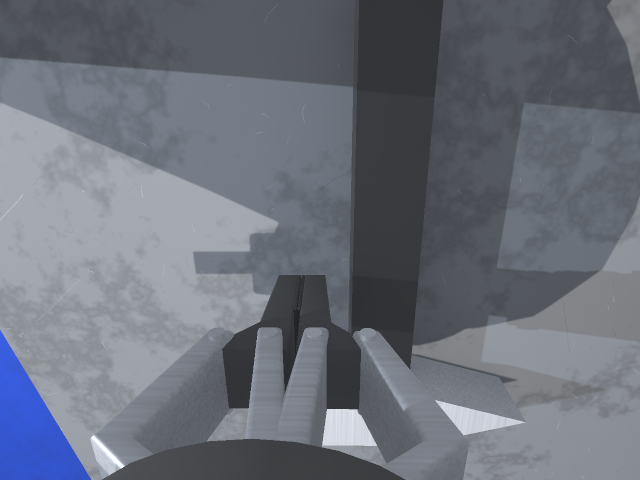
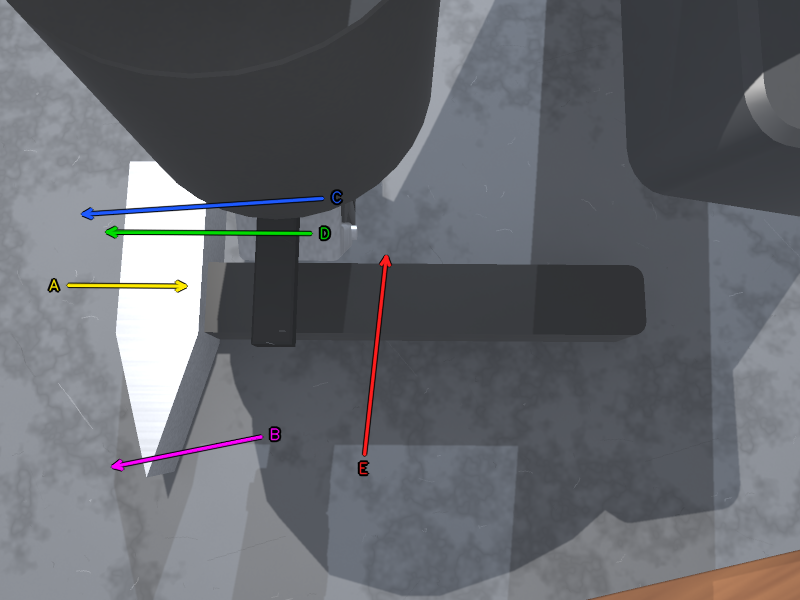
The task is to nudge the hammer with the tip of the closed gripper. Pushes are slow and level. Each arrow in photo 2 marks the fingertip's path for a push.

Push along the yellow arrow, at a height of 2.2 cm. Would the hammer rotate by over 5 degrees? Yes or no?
No
